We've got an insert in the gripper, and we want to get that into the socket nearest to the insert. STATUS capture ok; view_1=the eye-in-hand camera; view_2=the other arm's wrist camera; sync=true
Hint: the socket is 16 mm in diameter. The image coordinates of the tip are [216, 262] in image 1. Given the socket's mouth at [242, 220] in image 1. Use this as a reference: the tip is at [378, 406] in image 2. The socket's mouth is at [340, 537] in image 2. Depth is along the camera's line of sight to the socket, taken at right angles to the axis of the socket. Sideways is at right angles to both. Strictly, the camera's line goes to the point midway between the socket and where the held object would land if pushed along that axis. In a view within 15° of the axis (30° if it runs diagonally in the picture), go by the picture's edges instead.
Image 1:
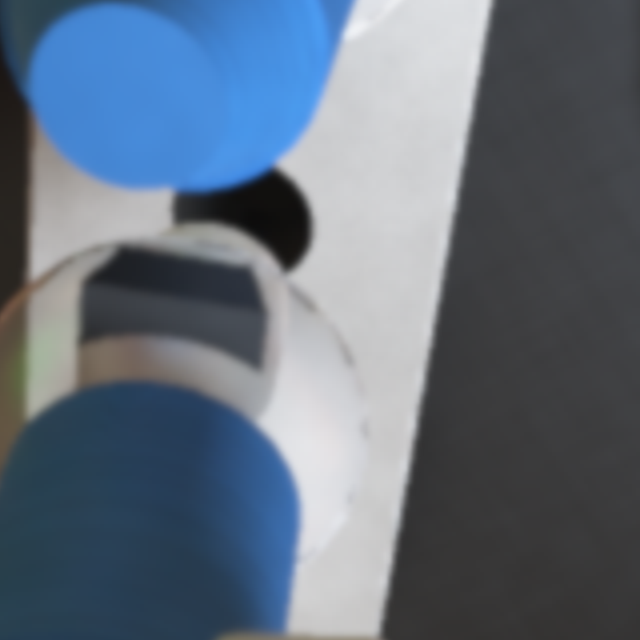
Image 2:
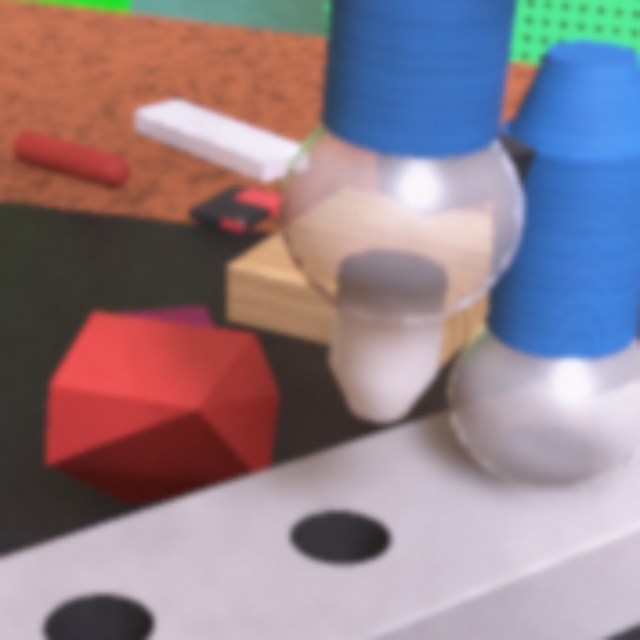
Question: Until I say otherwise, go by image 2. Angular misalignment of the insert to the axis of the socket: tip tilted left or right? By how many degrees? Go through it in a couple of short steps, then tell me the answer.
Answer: Tip at [378, 406]
50 mm back along its center line: [414, 79]
If it were straight, that would be at [396, 74]
The difference has a component of 17.9 px right
At about 7.58 px/mm, that's 17.9 / 7.58 = 2.4 mm
Its back end leans asin(2.4 / 50) = 3° that way, so its tip points left
So: 3° left
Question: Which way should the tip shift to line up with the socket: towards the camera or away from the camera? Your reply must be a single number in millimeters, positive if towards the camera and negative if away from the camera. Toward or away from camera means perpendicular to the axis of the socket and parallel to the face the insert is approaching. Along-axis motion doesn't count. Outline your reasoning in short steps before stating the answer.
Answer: Image 2: tip at [378, 406], socket at [340, 537]
Image 1: tip at [216, 262], socket at [242, 220]
Let g be the gap along the axis, d the offset away from image 2's camera, and s the offset to the right in image 2
s ≈ 4.8 mm
In image 2 it looks 19.6 mm out along the axis: 0.84 g + 0.54 d - 0.01 s = 19.6
In image 1 it looks -0.9 mm across the axis (right is positive): -0.91 d + 0.42 s = -0.9
Solving: g = 21.3 mm, d = 3.2 mm
So: 3.2
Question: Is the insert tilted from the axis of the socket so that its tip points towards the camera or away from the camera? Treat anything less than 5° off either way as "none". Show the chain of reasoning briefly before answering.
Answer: If it were straight, the insert would be seen about 62° from end-on
It's seen about 60° from end-on
Its back end leans 62 - 60 = 2° towards the camera, so its tip points away from the camera
So: none
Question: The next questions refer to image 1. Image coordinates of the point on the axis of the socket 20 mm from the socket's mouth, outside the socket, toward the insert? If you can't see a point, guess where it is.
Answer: [210, 304]
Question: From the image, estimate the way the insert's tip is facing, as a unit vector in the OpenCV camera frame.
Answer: [-0.07, -0.60, 0.80]
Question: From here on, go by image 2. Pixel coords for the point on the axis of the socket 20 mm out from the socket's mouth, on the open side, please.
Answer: [345, 423]
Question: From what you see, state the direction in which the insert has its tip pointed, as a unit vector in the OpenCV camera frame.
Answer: [-0.06, 0.83, 0.55]
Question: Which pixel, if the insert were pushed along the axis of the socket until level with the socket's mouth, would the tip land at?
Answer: [371, 527]
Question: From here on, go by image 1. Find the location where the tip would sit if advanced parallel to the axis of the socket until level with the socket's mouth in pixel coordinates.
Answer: [251, 175]
